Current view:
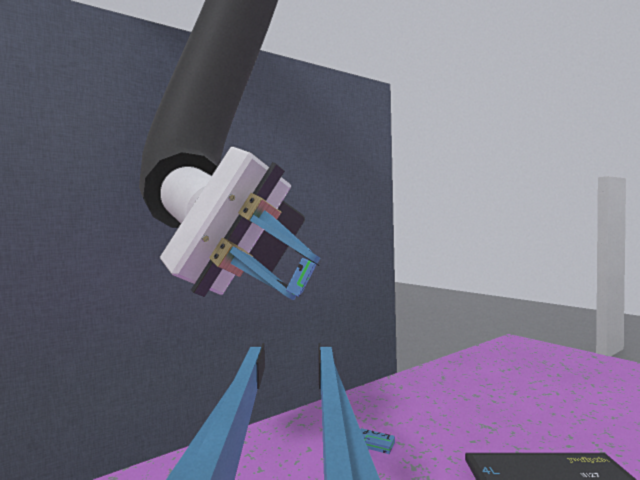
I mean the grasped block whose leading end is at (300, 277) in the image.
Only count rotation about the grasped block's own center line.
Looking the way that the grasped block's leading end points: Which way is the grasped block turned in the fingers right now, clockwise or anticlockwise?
Clockwise
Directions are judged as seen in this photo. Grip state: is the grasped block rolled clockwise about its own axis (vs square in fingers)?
No
